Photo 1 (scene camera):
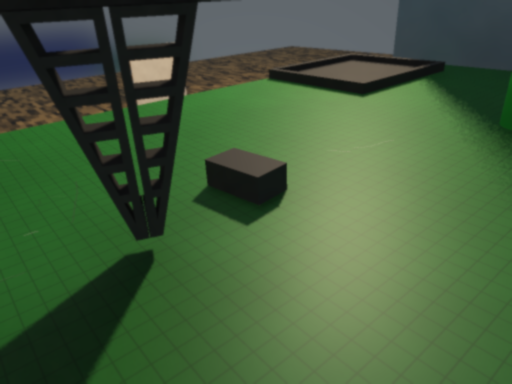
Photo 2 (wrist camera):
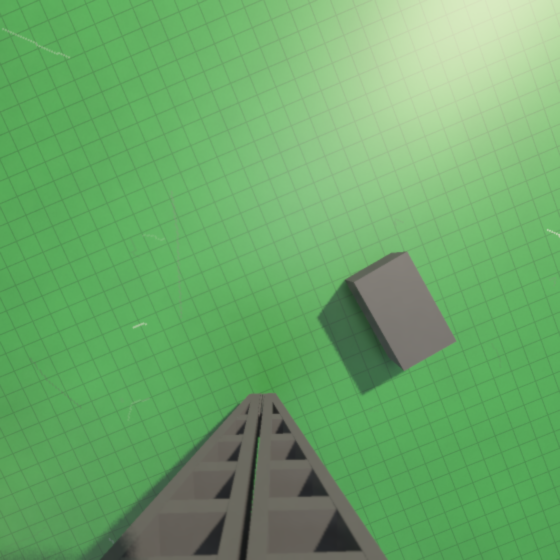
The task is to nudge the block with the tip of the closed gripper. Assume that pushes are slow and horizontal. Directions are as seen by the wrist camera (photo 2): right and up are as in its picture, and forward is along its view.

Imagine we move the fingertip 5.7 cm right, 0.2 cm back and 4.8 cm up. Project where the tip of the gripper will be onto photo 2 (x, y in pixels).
[407, 286]

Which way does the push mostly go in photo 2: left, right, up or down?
right

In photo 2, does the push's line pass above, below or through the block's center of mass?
Above it

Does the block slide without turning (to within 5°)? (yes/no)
no

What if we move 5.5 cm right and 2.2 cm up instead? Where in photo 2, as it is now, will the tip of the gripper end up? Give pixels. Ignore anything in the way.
[398, 350]

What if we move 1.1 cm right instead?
[289, 404]
